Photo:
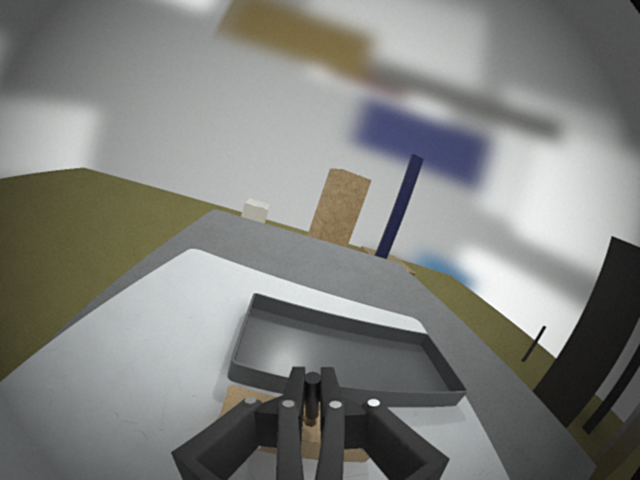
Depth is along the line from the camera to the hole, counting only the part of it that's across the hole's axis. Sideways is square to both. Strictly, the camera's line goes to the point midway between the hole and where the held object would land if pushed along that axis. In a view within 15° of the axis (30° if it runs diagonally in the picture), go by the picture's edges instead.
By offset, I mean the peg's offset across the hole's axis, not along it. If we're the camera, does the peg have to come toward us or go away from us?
away from us

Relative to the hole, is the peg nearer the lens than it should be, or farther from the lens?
Nearer

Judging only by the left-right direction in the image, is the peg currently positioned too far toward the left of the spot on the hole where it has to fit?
Yes

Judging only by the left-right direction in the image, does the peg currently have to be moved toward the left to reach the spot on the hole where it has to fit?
No

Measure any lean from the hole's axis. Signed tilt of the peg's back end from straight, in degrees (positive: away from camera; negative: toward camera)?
-11°

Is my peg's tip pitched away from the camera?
Yes.

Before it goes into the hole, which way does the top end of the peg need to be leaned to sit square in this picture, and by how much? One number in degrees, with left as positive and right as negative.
-15°

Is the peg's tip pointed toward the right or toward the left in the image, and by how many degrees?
Toward the right, 15°

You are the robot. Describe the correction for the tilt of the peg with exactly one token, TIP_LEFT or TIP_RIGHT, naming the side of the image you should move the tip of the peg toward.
TIP_LEFT
